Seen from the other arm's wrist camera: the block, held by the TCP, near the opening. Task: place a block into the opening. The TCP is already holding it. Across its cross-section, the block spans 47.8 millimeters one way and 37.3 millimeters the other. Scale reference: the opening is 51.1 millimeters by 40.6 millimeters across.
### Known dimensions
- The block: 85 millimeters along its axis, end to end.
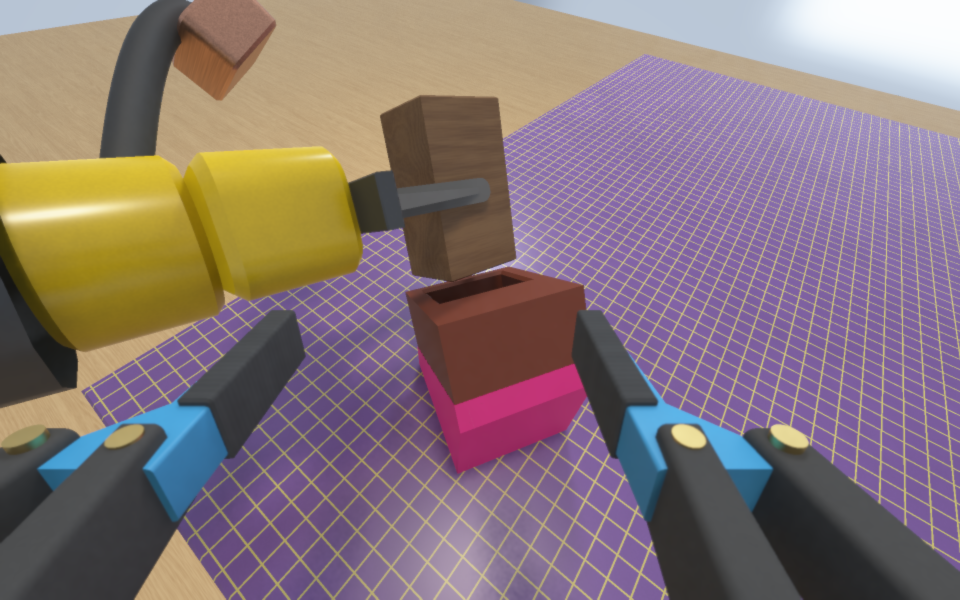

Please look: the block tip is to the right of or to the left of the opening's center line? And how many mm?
left, 4 mm

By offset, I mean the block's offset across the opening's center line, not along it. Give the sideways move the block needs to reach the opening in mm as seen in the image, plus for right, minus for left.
+4 mm

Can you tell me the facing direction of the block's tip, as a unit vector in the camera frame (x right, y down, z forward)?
[0.14, 0.94, 0.30]

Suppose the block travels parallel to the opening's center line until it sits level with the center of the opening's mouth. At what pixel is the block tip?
(468, 286)

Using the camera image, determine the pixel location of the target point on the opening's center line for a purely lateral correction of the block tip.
(470, 266)

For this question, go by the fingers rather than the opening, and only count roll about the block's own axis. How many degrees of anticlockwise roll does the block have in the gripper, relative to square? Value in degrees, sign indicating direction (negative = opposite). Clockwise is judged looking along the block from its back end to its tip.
0

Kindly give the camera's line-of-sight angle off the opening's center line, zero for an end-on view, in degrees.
77 deg

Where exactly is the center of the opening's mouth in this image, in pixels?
(474, 285)

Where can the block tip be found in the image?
(464, 267)

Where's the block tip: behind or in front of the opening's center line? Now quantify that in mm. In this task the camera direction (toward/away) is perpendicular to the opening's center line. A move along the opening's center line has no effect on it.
Can't tell exactly from this view: probably between 8 mm in front and 4 mm behind. A closer look or another angle would help.

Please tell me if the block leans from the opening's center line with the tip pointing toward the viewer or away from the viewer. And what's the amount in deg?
away, 3 deg

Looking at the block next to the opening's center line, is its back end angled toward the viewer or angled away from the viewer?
toward

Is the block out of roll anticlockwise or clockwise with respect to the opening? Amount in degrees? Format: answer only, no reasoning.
anticlockwise, 21 deg

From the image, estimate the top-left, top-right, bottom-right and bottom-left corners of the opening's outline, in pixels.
(425, 289), (500, 271), (529, 279), (441, 302)

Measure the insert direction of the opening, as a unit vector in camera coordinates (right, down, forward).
[0.18, 0.95, 0.25]

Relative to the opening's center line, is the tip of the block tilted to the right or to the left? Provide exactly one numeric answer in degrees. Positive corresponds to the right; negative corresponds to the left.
-2

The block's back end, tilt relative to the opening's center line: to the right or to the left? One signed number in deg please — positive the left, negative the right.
-2

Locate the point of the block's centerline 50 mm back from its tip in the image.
(450, 177)
